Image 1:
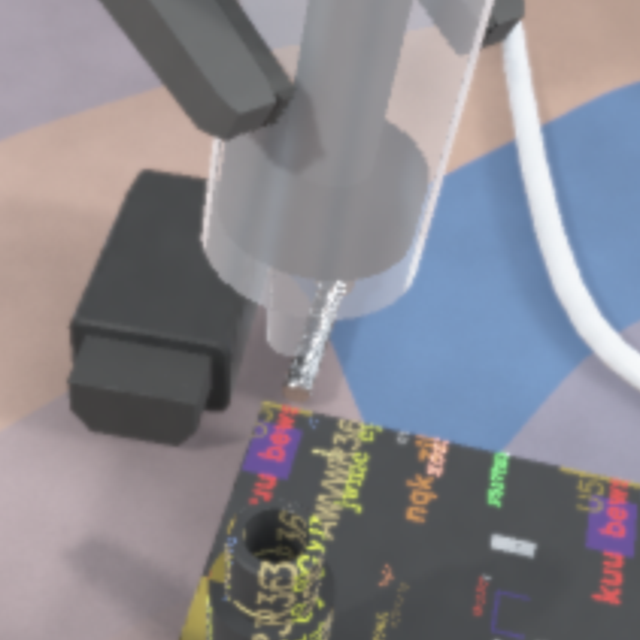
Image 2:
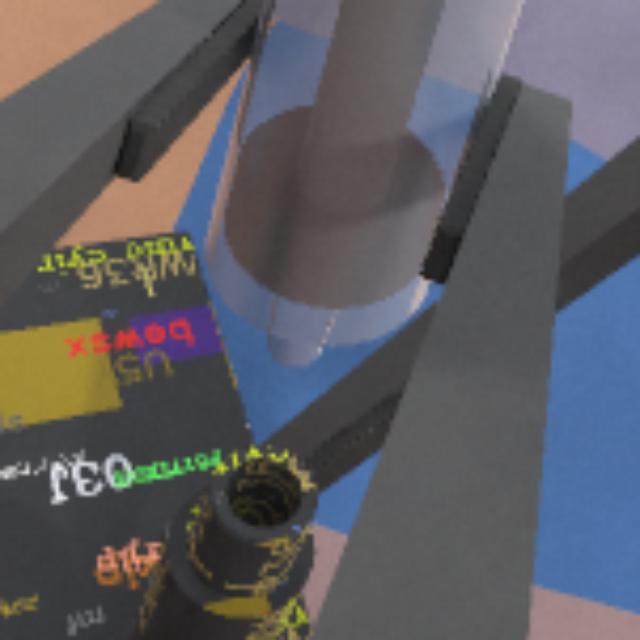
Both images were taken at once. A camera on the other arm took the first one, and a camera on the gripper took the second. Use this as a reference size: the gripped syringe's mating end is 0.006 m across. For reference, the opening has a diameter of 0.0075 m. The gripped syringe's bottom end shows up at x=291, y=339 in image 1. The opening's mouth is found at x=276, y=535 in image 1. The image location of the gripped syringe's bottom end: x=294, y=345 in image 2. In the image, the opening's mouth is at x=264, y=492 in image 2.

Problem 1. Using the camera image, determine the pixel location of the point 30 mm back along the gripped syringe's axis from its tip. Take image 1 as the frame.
x=346, y=68
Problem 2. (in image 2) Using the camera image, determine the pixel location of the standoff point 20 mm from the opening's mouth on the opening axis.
x=314, y=371
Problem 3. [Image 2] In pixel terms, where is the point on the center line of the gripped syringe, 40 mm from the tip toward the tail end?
x=390, y=10
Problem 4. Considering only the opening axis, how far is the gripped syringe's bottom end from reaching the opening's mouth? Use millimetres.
26.3 mm
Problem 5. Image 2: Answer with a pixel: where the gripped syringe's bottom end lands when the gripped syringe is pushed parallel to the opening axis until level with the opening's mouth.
x=228, y=510
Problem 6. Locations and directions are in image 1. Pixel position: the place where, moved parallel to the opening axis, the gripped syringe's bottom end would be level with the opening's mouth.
x=276, y=507
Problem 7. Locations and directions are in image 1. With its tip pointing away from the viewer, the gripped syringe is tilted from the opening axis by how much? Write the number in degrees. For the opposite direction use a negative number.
-1
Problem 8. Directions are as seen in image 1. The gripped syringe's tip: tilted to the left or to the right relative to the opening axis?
left
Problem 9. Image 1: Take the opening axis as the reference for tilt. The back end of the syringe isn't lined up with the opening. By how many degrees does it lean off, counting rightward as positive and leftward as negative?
+5°
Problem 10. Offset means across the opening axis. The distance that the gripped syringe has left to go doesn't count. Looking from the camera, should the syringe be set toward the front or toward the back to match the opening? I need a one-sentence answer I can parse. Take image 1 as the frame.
It should be set toward the front.
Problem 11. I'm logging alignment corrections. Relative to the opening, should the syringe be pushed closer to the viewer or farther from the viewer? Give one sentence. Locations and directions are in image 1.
It should be pushed closer to the viewer.
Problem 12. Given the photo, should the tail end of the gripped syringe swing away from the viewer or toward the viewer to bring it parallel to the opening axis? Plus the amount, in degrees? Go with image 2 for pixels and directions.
toward, 3 deg
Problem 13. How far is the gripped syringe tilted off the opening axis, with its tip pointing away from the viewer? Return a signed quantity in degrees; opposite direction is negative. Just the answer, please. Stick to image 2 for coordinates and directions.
-3
